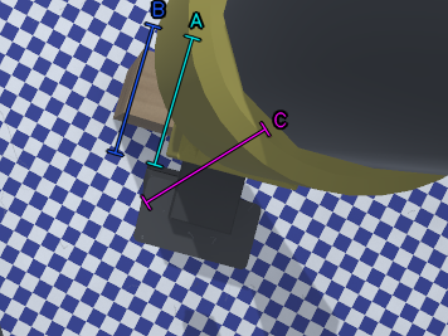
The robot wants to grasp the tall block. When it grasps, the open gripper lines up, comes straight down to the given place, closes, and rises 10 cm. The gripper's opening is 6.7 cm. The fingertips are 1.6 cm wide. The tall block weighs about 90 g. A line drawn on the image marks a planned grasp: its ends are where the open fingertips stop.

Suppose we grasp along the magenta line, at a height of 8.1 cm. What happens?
A finger catches its edge, and pushes it aside.
